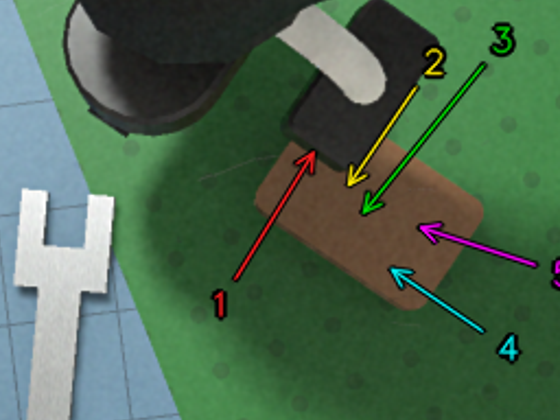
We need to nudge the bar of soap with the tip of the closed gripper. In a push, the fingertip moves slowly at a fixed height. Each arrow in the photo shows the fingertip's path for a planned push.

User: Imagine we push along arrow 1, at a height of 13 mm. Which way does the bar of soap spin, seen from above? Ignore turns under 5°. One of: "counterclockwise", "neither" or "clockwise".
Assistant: clockwise
